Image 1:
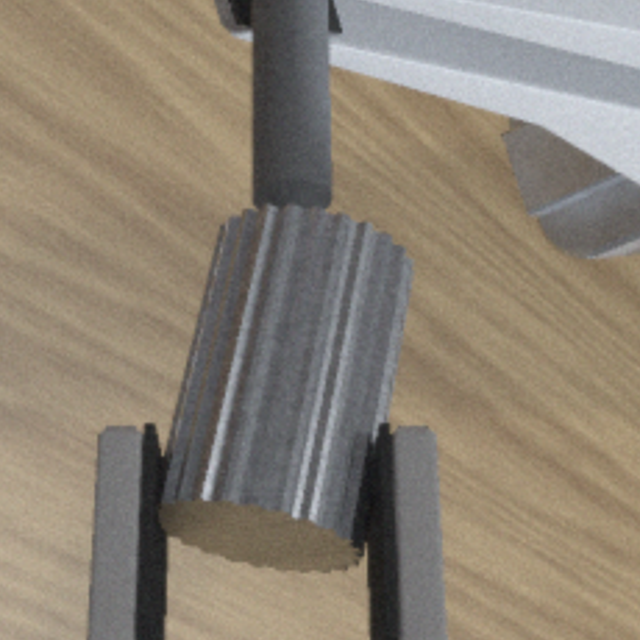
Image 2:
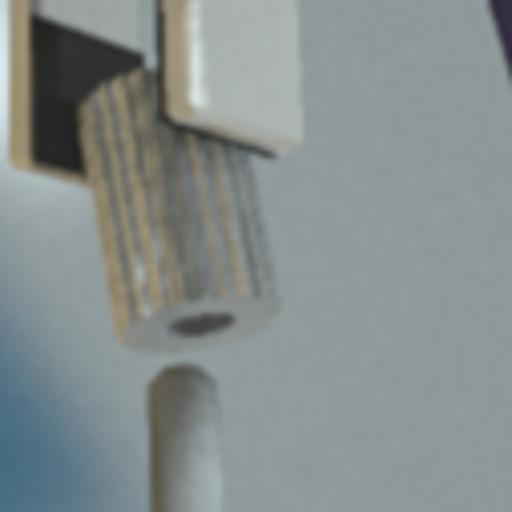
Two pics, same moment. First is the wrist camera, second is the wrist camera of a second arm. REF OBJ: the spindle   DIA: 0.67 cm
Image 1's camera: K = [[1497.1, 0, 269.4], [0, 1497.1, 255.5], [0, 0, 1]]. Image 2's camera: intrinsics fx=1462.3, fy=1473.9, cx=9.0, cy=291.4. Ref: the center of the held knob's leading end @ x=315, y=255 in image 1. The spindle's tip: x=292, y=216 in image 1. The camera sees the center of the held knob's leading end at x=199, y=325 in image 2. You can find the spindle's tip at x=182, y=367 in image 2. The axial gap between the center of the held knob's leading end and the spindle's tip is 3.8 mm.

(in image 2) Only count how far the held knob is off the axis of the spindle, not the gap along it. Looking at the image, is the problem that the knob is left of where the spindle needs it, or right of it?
It's right of it.
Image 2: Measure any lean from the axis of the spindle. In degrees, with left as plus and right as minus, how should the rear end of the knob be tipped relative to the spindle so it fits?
-9°
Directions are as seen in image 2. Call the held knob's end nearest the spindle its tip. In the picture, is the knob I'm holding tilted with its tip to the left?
No
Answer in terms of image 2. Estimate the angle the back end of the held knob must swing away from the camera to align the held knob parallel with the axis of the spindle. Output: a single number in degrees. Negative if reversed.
-7
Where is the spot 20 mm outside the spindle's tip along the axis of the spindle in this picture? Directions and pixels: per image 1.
x=293, y=447
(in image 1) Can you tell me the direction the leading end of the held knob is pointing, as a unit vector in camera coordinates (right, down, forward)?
[0.20, -0.87, 0.44]
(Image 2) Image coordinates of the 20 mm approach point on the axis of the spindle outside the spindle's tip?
x=176, y=164
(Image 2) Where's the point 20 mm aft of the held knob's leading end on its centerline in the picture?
x=163, y=137
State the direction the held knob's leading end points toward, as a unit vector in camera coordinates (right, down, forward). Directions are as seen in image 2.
[0.14, 0.93, -0.34]
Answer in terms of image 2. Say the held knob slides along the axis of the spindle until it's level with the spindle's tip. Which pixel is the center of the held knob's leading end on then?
x=200, y=365
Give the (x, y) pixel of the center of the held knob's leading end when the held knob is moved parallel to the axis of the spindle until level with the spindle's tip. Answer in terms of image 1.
x=314, y=213
